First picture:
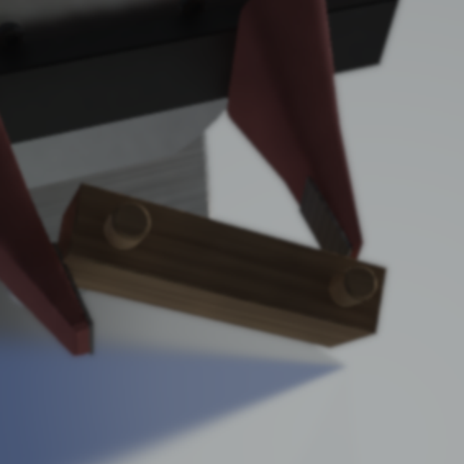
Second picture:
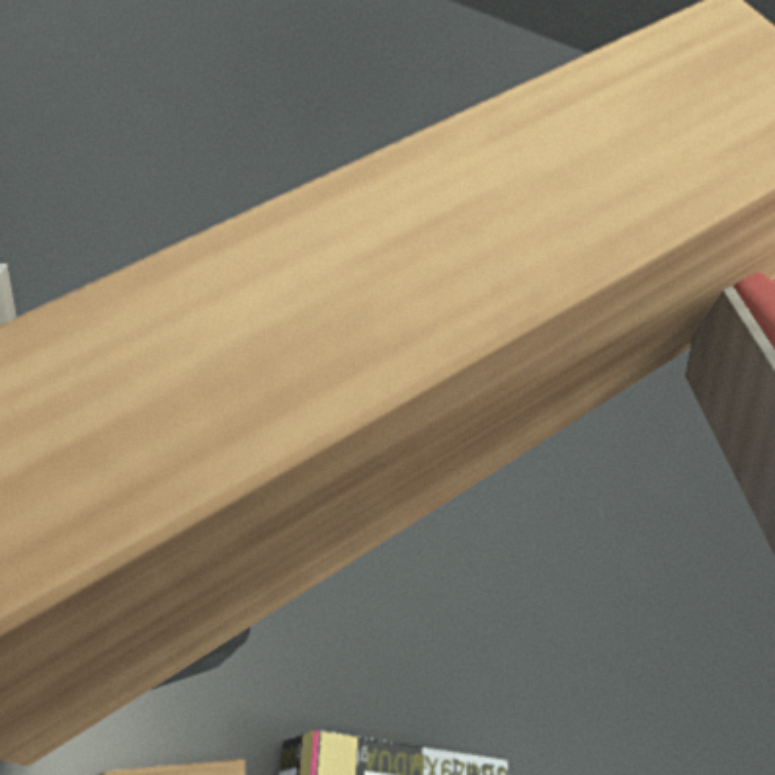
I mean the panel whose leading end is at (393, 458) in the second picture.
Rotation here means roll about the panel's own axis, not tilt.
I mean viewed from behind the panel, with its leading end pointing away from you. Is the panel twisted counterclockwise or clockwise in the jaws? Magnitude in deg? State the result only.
counterclockwise, 30°
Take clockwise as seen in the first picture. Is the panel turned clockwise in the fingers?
yes
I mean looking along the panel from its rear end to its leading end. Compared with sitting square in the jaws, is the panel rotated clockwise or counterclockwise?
counterclockwise
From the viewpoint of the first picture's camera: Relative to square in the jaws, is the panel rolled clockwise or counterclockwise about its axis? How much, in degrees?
clockwise, 30°
